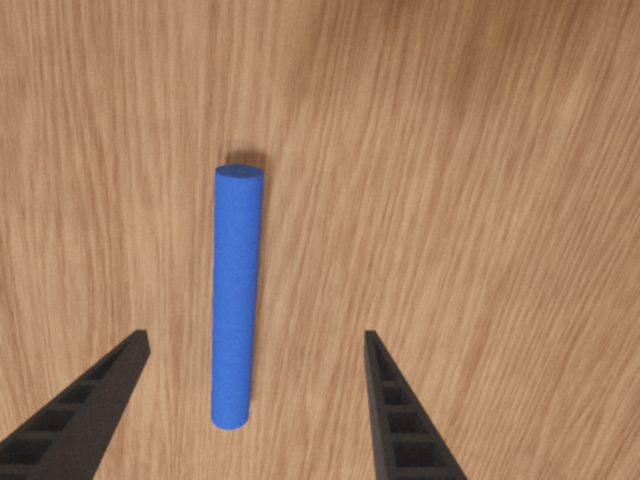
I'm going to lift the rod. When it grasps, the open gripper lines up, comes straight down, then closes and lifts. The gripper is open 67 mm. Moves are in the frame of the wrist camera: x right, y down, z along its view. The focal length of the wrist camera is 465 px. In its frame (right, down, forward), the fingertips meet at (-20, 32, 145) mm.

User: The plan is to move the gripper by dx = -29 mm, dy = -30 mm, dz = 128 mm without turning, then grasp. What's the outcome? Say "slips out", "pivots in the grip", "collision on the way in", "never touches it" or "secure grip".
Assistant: secure grip
